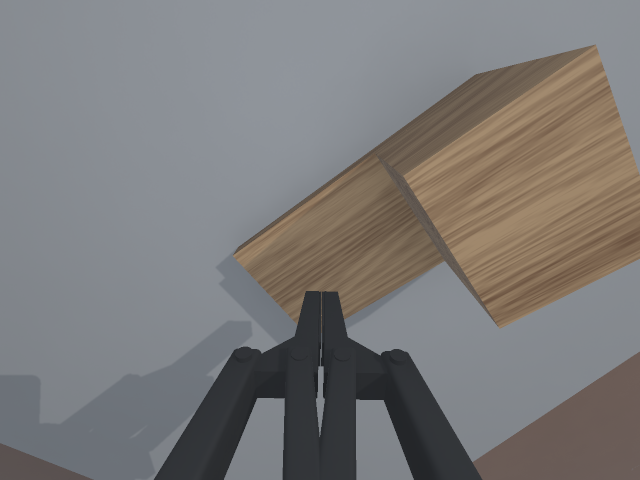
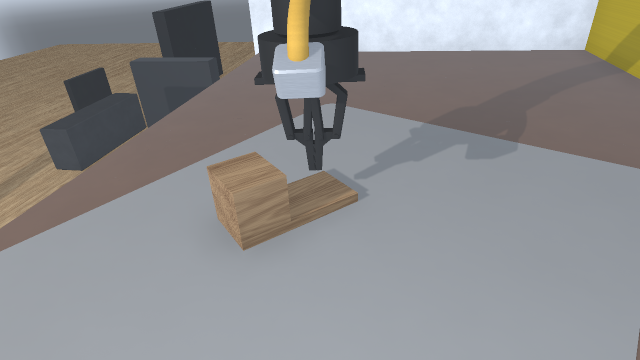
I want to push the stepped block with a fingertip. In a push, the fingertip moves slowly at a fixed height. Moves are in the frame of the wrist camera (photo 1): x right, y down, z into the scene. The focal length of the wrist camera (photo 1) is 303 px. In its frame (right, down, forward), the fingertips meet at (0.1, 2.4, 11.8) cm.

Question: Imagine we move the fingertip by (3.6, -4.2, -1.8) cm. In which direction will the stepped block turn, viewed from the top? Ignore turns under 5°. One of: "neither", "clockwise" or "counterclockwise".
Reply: clockwise

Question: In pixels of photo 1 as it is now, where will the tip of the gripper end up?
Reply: (431, 187)

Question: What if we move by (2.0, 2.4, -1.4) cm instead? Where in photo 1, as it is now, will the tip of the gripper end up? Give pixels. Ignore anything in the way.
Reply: (379, 380)

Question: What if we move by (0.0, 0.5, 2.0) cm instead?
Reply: (321, 304)

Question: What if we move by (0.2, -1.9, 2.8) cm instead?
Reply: (326, 251)

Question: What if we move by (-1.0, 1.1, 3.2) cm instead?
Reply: (300, 311)

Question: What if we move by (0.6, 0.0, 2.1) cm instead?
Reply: (335, 292)
